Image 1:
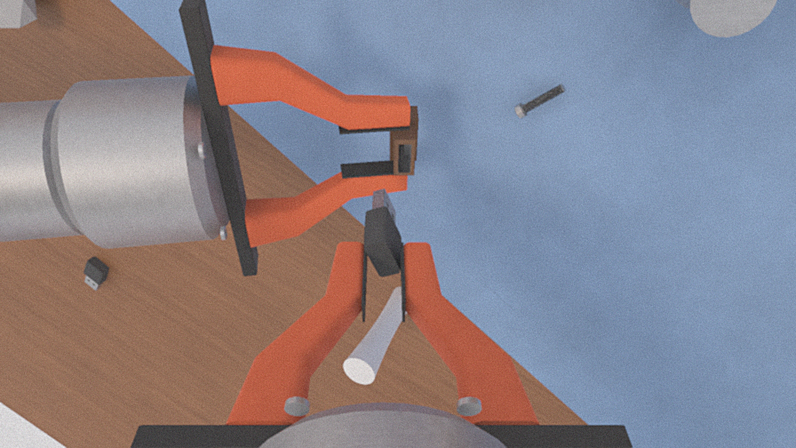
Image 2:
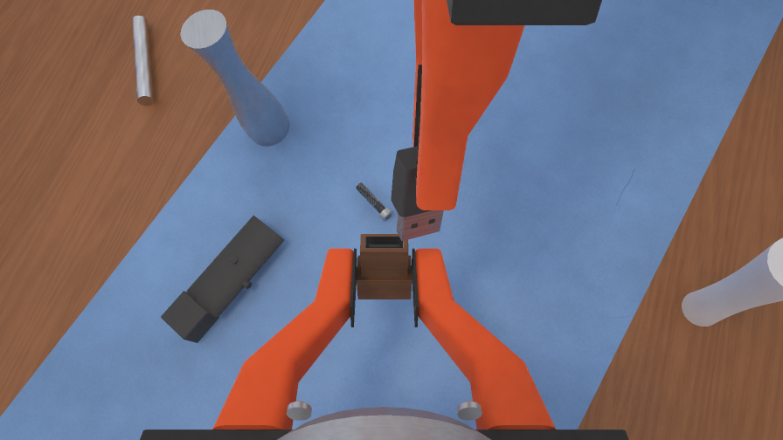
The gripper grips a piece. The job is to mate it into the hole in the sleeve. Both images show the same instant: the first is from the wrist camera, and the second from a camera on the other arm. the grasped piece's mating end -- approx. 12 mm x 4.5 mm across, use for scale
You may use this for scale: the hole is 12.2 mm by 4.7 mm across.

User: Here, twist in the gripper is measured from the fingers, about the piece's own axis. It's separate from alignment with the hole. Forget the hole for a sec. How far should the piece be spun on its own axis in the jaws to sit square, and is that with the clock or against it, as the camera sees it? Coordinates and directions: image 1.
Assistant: 21 degrees with the clock
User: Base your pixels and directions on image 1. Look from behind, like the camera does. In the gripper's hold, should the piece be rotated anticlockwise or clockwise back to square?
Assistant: It should be rotated clockwise by 21 degrees.
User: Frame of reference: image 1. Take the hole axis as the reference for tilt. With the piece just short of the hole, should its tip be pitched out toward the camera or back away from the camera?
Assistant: Back away from the camera
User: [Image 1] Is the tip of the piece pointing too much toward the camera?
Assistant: Yes
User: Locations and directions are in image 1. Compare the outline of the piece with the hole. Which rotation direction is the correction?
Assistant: Clockwise
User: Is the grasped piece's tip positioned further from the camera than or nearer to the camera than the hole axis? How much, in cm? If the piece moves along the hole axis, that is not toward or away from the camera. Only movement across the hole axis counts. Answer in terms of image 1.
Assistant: 0.9 cm further
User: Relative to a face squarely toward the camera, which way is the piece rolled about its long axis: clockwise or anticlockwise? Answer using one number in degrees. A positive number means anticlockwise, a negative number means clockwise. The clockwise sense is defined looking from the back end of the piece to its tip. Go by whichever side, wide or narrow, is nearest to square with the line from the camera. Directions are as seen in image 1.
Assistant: 22
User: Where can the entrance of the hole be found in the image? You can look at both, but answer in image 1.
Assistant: [404, 158]
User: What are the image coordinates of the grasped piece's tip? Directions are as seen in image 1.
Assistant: [384, 201]
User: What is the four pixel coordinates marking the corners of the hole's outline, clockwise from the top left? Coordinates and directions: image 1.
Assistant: [398, 144], [411, 144], [410, 172], [397, 172]
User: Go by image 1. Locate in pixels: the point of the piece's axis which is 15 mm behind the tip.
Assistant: [383, 230]
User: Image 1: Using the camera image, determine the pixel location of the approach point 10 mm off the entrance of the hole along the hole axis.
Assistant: [405, 174]
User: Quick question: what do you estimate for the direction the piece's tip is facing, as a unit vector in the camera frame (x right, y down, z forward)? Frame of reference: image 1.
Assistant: [0.01, -0.68, 0.73]
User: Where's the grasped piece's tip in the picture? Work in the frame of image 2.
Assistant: [418, 231]
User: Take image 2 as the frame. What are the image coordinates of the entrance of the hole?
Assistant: [384, 242]
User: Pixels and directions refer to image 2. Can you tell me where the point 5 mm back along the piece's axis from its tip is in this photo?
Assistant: [419, 219]
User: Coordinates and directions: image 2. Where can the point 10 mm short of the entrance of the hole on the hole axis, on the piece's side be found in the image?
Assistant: [384, 220]
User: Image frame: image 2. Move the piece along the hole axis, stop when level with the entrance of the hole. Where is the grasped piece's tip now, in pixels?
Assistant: [415, 260]
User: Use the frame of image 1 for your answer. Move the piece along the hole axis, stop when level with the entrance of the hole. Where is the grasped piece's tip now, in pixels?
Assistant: [384, 180]
